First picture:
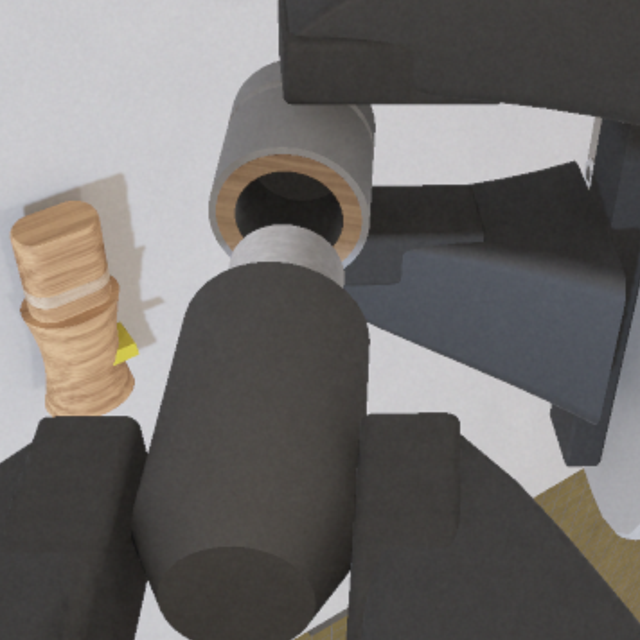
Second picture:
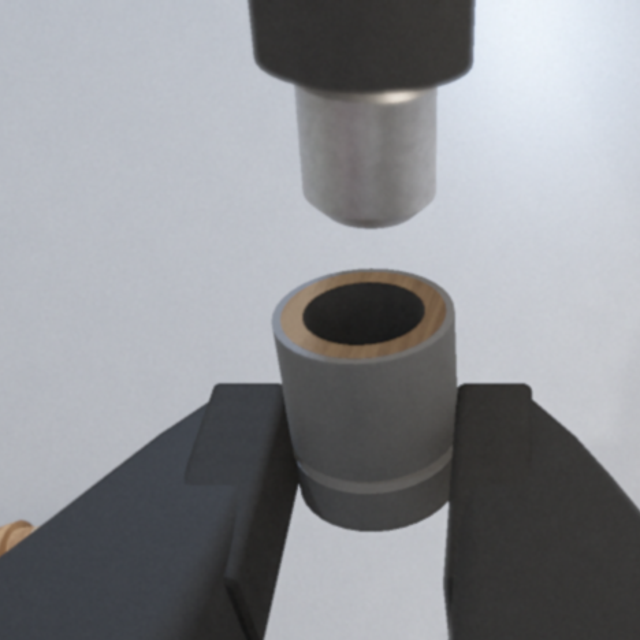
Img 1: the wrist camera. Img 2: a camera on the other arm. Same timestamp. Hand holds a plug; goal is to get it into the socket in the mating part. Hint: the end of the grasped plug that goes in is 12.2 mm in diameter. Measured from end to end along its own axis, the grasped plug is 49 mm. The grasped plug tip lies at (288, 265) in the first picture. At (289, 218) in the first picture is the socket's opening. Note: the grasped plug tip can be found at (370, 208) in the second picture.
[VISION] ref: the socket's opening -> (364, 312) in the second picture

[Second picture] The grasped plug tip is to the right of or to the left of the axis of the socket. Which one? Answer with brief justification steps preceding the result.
Tip at (370, 208), socket at (364, 312)
Gap along the axis ≈ 12.1 mm
Pushed straight in, it lands at (380, 317)
Its miss has a component of 15.5 px to the right
Scale that way ≈ 9.88 px/mm
Offset = 15.5 / 9.88 = 1.6 mm
Final answer: right
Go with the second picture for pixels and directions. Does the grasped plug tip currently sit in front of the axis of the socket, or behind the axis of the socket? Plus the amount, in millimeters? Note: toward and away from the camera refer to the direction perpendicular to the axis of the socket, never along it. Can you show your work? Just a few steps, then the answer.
The second picture: tip at (370, 208), socket at (364, 312)
The first picture: tip at (288, 265), socket at (289, 218)
Let g be the gap along the axis, d the offset away from the second picture's camera, and s the offset to the right in the second picture
s ≈ 1.6 mm
In the second picture it looks 9.7 mm out along the axis: 0.85 g + 0.52 d = 9.7
In the first picture it looks 0.7 mm across the axis (right is positive): -0.95 d - 0.31 s = 0.7
Solving: g = 12.2 mm, d = -1.3 mm
Final answer: in front, 1.3 mm
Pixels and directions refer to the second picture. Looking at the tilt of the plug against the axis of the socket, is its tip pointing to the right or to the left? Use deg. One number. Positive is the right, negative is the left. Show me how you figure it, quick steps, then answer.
Tip at (370, 208)
10 mm back along its center line: (367, 103)
If it were straight, that would be at (361, 102)
The difference has a component of 5.5 px to the right
At about 11.53 px/mm, that's 5.5 / 11.53 = 0.5 mm
Its tail end leans asin(0.5 / 10) = 3° that way, so its tip points to the left
Final answer: -3
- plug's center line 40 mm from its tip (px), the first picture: (248, 524)
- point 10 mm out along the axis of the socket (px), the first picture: (281, 267)
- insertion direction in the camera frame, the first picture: [-0.04, -0.65, 0.76]
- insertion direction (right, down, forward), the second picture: [-0.02, 0.80, 0.60]
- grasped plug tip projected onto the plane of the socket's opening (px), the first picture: (297, 205)
